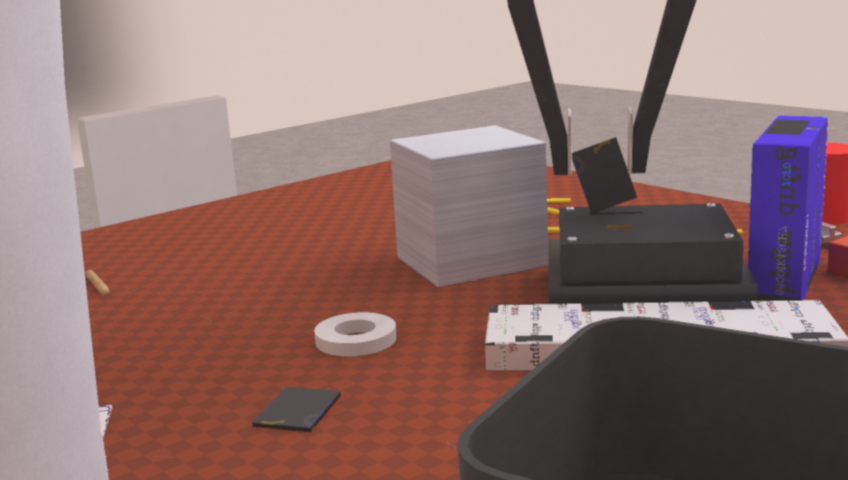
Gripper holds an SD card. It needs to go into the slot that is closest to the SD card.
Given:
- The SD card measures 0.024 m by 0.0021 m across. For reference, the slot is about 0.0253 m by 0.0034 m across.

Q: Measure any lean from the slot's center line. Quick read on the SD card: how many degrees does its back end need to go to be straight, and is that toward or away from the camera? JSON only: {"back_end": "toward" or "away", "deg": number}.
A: {"back_end": "toward", "deg": 6.2}

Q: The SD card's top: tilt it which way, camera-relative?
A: Toward the camera.

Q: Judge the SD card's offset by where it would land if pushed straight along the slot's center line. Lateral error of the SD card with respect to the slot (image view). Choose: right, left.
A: Left

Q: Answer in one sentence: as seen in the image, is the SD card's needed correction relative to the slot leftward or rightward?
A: Its needed correction is rightward.

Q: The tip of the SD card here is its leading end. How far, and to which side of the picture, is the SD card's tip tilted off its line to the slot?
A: 18.8° to the right
